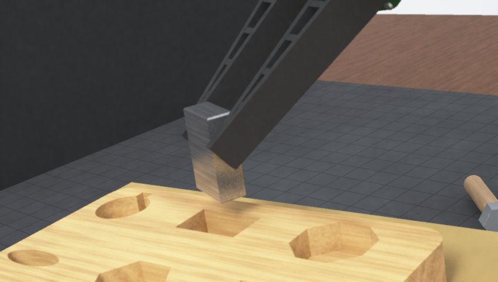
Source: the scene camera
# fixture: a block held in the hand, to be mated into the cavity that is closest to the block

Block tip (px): [221, 192]
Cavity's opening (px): [217, 222]
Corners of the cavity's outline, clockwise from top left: [174, 227], [203, 209], [261, 217], [233, 237]
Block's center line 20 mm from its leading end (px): [214, 150]
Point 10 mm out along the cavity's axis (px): [214, 201]
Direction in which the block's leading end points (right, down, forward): [0.14, 0.94, 0.32]
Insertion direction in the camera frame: [0.15, 0.94, 0.31]
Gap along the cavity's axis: 10.3 mm
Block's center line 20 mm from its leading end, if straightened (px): [213, 150]
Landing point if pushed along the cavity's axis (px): [224, 213]

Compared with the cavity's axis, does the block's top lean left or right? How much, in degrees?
1 deg right

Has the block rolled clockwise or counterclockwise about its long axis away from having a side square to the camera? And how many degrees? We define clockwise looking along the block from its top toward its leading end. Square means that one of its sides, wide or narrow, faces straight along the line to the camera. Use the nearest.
23 deg counterclockwise

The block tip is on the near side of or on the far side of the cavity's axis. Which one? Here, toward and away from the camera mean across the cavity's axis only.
Far side

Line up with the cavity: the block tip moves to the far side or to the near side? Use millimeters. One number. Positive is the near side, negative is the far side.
8.7

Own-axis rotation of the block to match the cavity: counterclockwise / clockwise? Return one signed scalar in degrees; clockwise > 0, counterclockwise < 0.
-26
